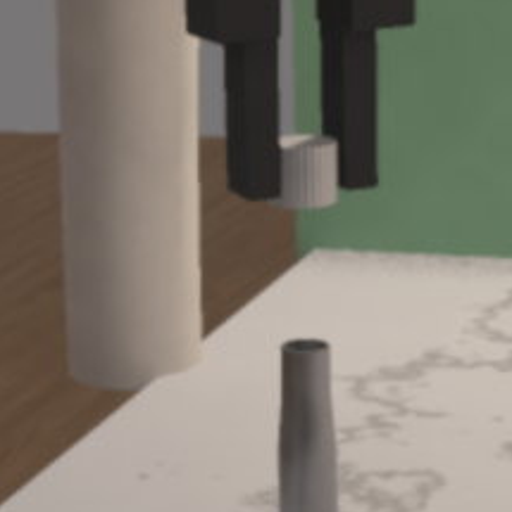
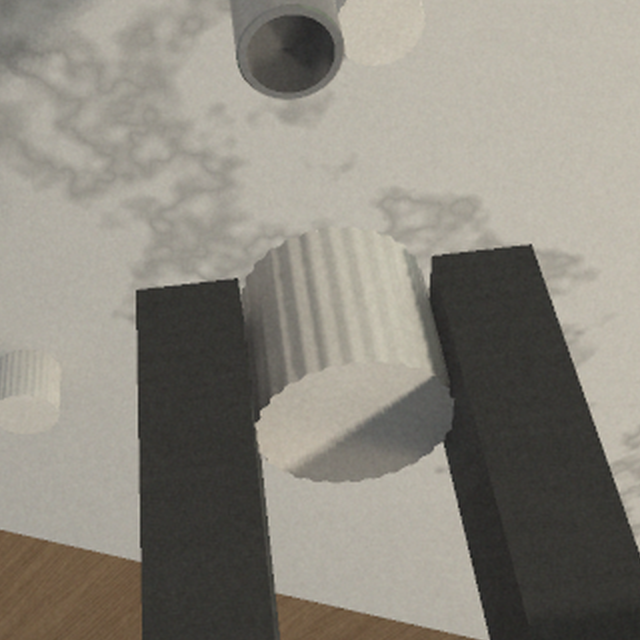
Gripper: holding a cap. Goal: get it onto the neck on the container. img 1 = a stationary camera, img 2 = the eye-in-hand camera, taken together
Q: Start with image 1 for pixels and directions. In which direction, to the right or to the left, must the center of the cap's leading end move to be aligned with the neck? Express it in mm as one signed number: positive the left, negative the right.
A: 0
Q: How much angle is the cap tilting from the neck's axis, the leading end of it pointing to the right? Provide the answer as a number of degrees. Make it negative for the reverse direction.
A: 0
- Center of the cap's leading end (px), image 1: [302, 201]
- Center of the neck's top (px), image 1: [305, 345]
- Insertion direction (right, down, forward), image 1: [0.07, 0.96, 0.26]
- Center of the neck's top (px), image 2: [290, 55]
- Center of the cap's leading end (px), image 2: [332, 295]
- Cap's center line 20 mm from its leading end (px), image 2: [355, 423]
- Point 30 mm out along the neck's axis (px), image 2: [313, 183]
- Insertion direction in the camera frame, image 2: [-0.12, -0.79, 0.61]
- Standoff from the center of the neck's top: 51 mm
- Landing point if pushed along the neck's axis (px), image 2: [290, 56]
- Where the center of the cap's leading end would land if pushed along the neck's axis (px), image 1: [305, 345]
